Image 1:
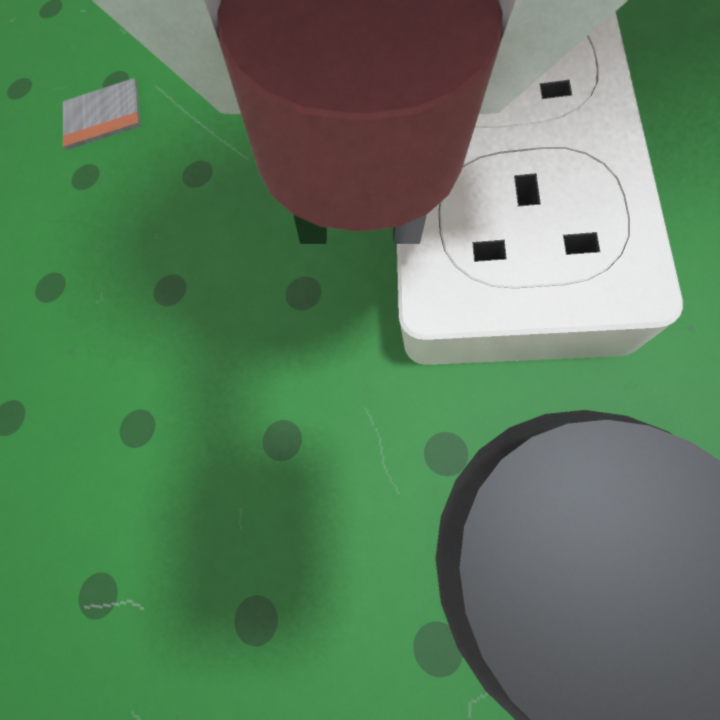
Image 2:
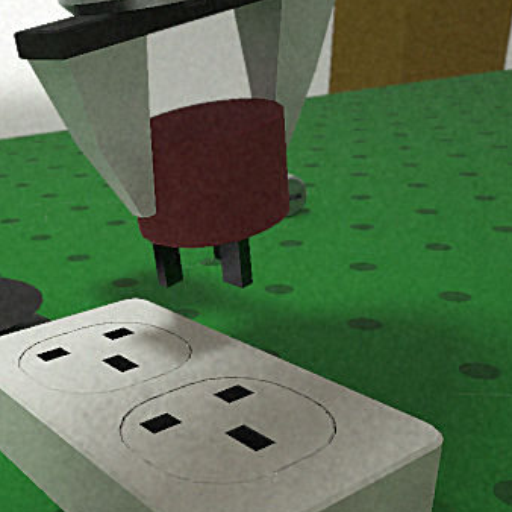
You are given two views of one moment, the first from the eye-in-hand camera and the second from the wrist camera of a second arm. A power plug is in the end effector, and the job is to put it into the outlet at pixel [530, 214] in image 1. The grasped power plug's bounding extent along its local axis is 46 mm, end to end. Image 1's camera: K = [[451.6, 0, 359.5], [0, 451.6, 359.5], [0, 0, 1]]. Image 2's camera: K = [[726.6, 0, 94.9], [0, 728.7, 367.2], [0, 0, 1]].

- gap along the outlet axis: 11.9 mm
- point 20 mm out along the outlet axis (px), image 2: [100, 284]
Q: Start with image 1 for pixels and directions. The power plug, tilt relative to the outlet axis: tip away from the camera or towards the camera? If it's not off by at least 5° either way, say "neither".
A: neither
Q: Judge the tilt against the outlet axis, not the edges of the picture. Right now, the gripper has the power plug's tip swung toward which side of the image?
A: Left
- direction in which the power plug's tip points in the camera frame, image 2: [0.19, 0.85, 0.50]
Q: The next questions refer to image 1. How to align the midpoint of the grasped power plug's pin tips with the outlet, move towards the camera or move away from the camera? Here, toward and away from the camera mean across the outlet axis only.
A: away
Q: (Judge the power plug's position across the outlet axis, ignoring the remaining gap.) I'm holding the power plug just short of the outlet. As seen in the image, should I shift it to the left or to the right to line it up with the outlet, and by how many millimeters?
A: To the right, 42.0 mm
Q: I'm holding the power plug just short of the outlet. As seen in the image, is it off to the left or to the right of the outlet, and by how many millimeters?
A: To the left, 42.0 mm
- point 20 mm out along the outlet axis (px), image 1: [549, 158]
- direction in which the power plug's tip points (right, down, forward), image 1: [0.00, 0.30, 0.95]
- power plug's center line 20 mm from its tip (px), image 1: [360, 141]
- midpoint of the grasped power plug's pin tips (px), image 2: [220, 277]
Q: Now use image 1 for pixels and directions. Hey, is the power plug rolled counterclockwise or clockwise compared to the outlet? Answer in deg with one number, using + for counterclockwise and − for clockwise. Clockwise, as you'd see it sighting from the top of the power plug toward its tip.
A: 0
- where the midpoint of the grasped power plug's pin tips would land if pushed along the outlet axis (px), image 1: [366, 231]
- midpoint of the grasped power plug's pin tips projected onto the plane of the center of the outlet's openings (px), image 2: [220, 315]
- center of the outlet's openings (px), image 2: [104, 354]
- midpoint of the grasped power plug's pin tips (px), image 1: [360, 203]
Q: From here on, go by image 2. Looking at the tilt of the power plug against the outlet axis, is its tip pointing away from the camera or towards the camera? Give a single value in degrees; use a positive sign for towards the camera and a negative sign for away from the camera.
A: -6
